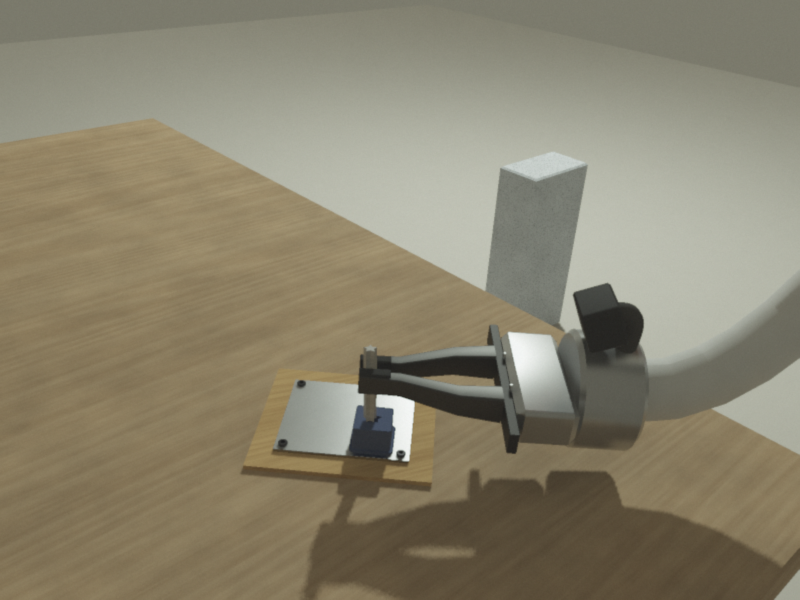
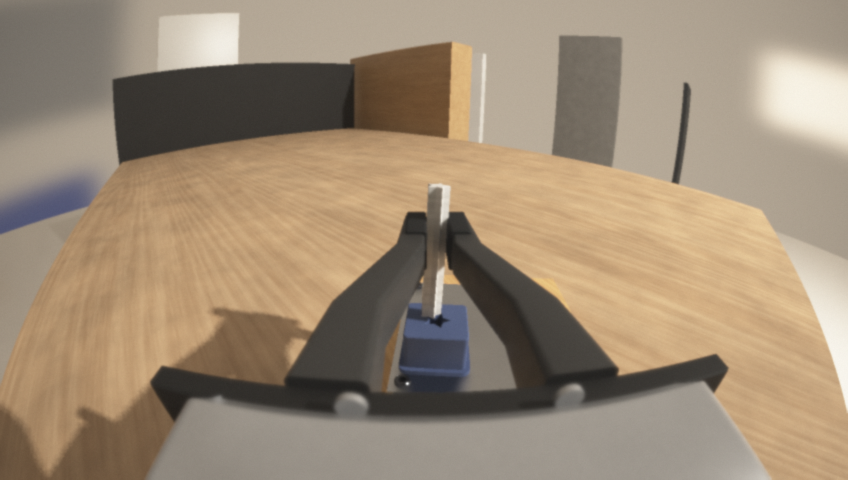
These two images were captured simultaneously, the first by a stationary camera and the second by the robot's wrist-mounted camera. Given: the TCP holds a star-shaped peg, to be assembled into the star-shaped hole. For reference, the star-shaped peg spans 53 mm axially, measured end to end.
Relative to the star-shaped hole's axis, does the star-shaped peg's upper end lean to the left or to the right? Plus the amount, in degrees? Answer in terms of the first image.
2 deg left
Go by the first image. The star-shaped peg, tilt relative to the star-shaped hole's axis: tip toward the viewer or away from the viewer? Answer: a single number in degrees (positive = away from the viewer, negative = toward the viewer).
-1
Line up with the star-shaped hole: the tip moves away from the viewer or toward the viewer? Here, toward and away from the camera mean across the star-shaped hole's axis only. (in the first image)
Away
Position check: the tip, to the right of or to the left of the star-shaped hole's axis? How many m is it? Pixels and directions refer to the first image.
0.002 m left
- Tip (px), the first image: (370, 418)
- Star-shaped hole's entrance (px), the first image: (373, 417)
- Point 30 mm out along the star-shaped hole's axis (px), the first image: (375, 380)
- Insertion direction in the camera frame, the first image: [-0.05, 0.87, 0.49]
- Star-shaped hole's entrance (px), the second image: (436, 319)
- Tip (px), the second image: (430, 313)
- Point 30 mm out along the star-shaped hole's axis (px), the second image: (440, 253)
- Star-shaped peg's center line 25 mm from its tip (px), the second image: (433, 258)
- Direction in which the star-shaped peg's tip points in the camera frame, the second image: [-0.05, 0.94, 0.34]
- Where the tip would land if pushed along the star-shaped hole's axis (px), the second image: (430, 316)
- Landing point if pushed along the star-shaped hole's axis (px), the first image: (369, 420)
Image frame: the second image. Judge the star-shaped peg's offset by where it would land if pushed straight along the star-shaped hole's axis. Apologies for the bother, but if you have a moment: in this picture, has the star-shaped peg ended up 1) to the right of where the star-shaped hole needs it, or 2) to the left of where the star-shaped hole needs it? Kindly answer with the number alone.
2
